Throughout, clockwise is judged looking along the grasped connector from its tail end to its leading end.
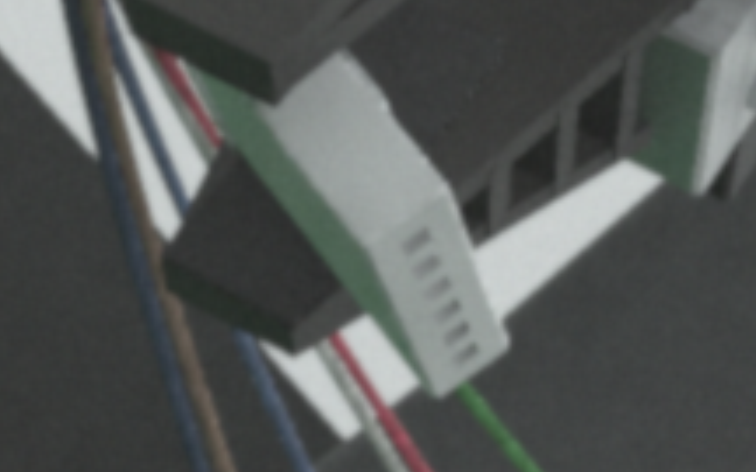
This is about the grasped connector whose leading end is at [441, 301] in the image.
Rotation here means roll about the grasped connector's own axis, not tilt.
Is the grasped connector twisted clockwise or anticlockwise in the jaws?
clockwise

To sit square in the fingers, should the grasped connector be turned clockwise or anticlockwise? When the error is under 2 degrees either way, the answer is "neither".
anticlockwise
